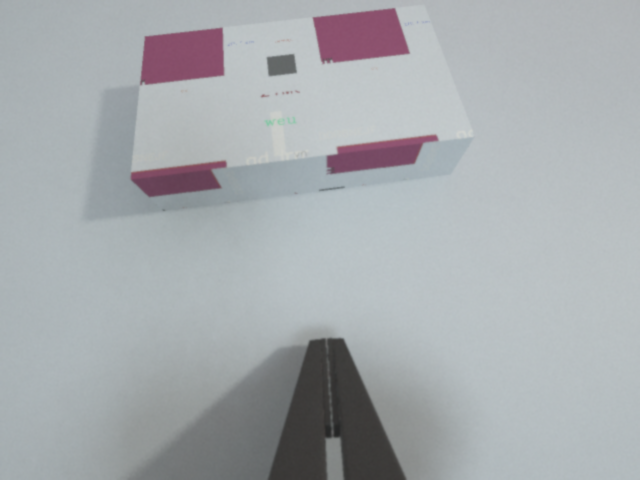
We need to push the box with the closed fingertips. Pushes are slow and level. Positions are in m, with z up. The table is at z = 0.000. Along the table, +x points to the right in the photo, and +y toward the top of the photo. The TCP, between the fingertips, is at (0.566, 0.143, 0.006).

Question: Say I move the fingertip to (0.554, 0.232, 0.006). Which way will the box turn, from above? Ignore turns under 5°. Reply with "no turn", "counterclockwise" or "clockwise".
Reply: no turn

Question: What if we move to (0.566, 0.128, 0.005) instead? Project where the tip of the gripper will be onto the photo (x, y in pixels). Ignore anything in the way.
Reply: (327, 395)
